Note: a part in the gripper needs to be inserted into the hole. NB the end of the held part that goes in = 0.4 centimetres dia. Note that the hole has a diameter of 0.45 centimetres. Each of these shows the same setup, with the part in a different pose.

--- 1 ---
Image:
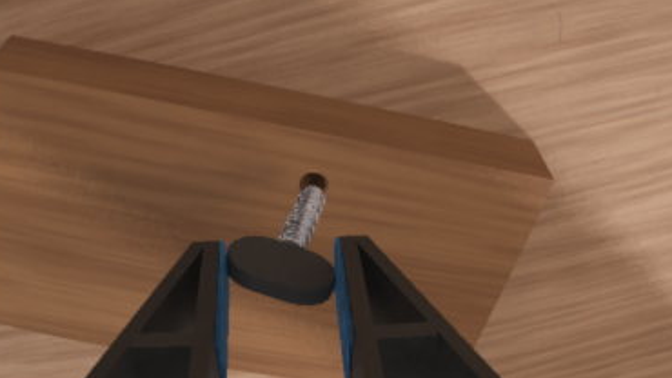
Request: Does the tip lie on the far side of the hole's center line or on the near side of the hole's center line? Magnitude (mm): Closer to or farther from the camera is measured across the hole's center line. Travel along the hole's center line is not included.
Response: 5.1 mm to the near side
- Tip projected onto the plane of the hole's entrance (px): [310, 159]

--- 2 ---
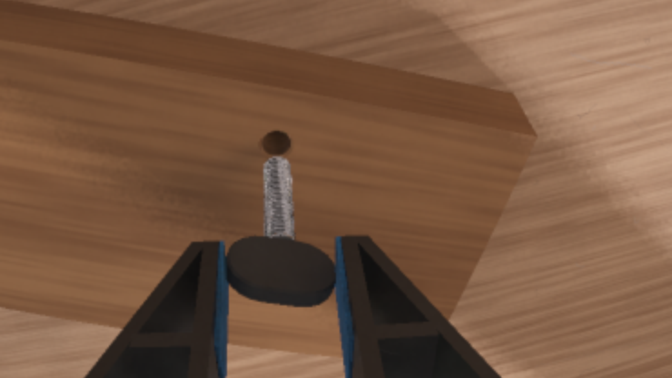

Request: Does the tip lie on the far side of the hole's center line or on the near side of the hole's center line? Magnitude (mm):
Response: 0.0 mm
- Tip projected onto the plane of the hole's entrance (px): [276, 144]

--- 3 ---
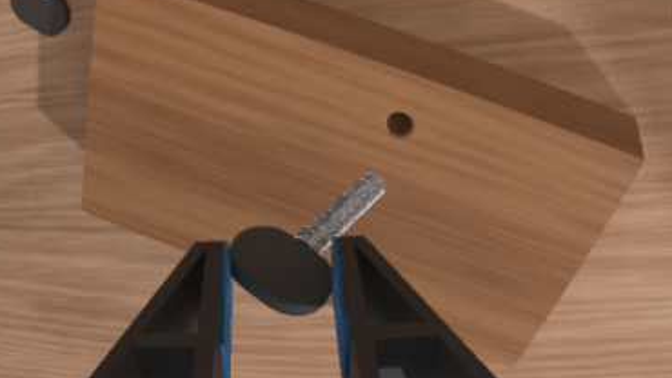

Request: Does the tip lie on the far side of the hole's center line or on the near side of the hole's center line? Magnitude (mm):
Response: 1.9 mm to the near side
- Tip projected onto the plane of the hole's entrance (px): [396, 114]

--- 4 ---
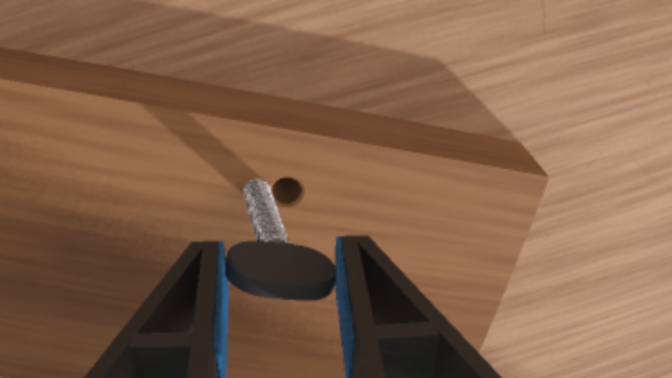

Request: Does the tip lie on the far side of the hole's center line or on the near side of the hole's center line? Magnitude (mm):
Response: 0.9 mm to the near side
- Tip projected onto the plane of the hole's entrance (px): [256, 189]

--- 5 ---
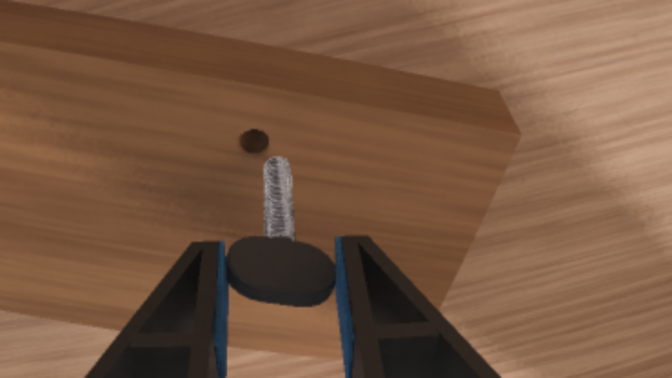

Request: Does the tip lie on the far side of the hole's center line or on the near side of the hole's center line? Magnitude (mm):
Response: 1.2 mm to the far side
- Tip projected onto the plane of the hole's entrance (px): [276, 149]

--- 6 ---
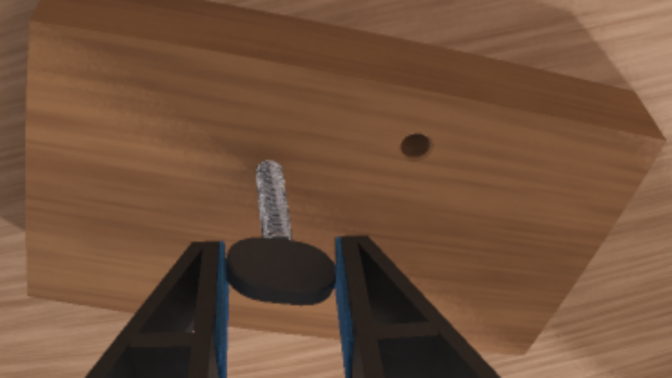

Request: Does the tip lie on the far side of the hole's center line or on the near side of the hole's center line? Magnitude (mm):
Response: 0.4 mm to the far side
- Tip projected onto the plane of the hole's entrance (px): [268, 169]

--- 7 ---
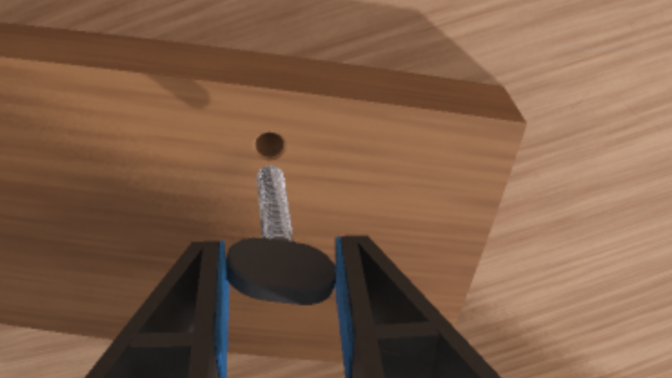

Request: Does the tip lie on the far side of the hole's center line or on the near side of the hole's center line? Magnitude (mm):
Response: 0.2 mm to the far side
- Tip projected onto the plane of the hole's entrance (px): [269, 147]

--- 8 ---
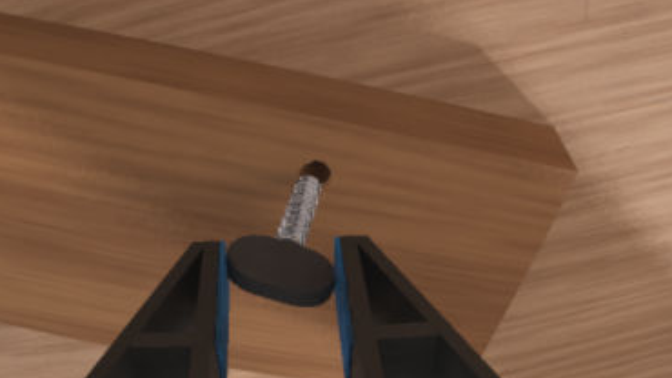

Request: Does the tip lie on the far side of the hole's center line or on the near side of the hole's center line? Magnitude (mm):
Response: 0.2 mm to the far side
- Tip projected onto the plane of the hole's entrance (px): [308, 176]
